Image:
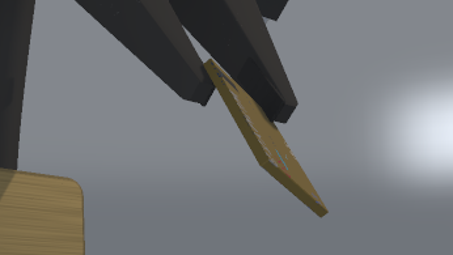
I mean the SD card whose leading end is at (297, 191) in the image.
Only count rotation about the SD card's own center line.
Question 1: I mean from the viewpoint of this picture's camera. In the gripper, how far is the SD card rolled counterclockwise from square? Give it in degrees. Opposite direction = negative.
-23

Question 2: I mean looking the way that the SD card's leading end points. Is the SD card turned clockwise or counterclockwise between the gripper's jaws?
Counterclockwise

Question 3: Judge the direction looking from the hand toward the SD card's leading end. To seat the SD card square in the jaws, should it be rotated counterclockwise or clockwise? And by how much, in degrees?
Clockwise, 23°

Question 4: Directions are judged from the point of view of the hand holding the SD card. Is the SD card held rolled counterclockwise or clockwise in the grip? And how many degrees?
Counterclockwise, 23°
